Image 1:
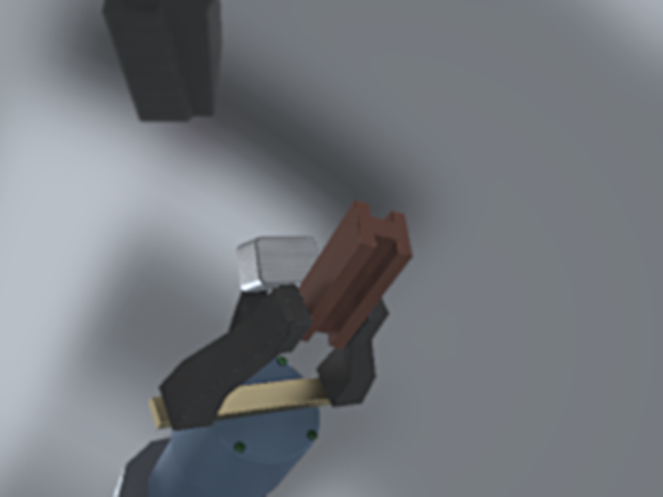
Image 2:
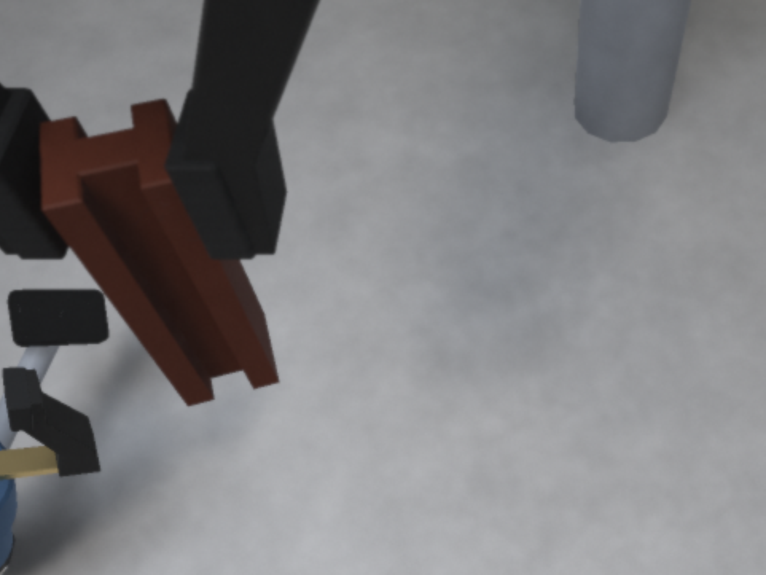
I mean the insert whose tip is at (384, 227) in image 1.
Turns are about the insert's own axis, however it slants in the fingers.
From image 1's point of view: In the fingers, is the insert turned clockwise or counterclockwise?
clockwise

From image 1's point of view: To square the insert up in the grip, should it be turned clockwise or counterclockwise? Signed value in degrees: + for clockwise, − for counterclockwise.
-18

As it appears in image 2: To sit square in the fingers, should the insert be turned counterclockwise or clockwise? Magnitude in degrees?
clockwise, 18 degrees
